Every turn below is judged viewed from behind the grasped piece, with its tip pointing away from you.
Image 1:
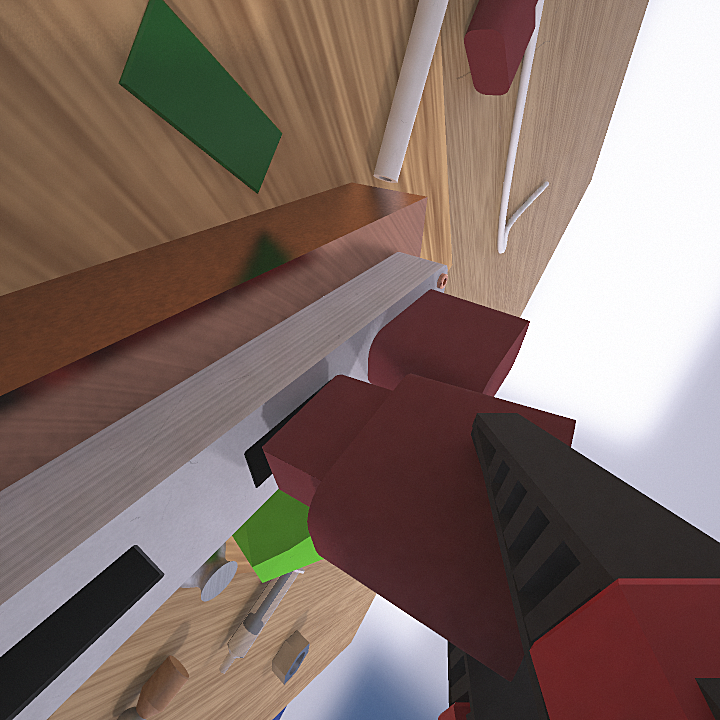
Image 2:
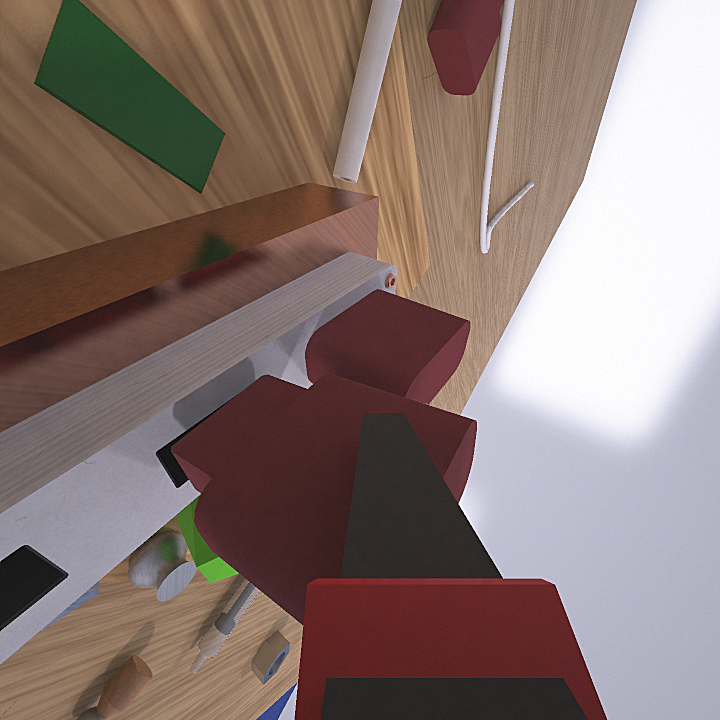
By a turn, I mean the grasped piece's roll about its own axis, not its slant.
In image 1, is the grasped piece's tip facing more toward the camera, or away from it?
away
